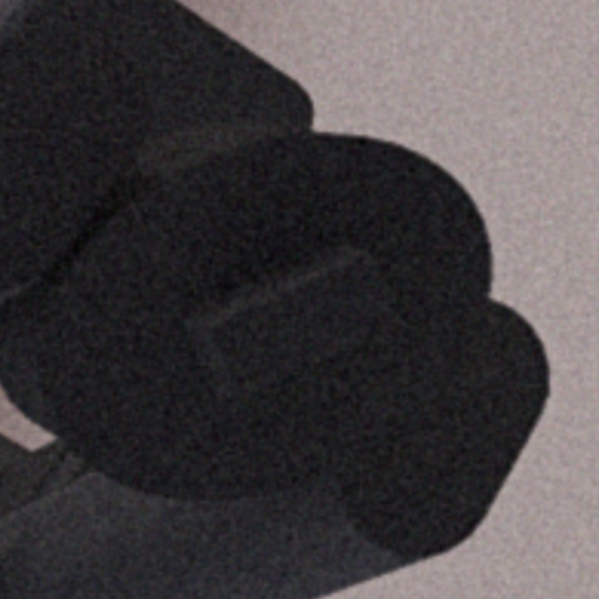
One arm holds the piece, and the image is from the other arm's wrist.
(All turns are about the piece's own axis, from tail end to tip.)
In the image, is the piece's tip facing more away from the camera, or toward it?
Toward
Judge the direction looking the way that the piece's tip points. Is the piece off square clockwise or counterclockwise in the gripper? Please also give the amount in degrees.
Counterclockwise, 32°
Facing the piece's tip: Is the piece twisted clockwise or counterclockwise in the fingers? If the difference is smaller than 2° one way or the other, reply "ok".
Clockwise
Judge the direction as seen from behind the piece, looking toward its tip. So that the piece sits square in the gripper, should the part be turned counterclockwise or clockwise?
Clockwise
